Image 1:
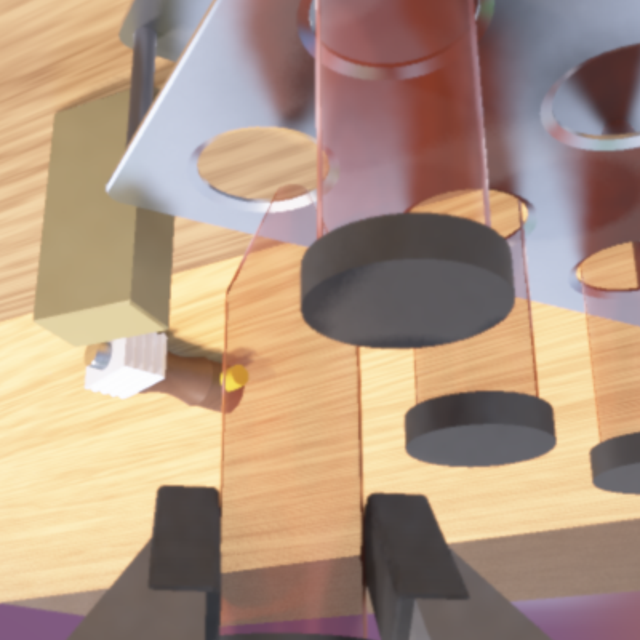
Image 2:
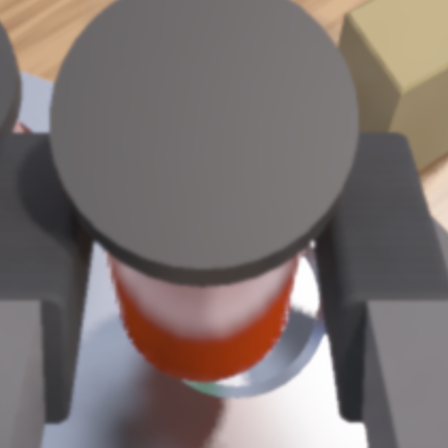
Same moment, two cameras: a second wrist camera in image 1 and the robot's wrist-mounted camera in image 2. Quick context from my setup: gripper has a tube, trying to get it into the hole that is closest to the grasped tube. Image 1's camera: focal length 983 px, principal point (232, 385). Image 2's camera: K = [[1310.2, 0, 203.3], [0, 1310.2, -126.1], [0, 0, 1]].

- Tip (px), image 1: (292, 192)
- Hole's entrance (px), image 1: (263, 172)
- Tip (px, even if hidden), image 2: (203, 325)
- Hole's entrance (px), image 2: (236, 298)
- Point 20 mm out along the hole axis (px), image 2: (239, 264)
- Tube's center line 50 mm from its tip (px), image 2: (203, 230)
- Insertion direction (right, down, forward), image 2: [0.00, 0.52, 0.86]
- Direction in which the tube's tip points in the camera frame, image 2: [0.00, 0.52, 0.86]
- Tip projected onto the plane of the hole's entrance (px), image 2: (203, 336)
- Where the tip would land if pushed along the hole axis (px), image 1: (292, 156)

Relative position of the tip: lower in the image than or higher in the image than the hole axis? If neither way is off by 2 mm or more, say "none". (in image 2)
Lower

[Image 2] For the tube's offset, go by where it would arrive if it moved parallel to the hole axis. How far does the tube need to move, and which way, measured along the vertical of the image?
6 mm toward the top

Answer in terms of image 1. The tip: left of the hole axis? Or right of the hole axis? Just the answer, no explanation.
Right
